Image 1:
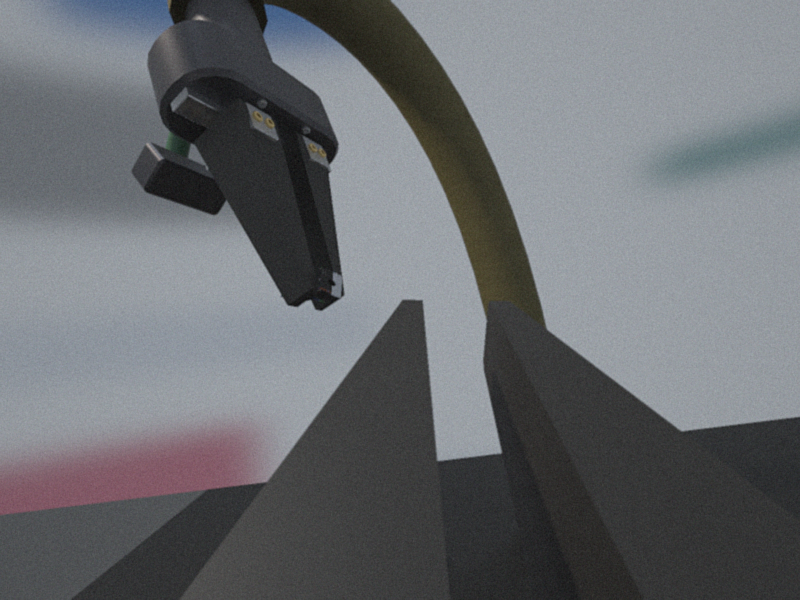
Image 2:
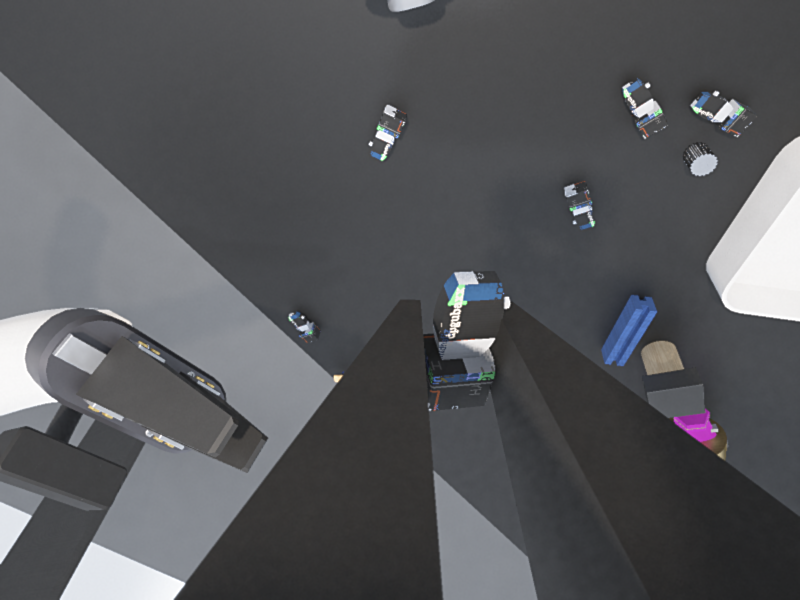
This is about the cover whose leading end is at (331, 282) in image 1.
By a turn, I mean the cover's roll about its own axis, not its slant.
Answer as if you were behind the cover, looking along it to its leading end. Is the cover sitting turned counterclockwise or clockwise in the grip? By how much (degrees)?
counterclockwise, 12°
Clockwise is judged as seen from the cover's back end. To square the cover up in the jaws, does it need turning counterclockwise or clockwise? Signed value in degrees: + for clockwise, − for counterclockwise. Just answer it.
12
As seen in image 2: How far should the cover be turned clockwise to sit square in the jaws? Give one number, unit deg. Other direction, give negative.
12
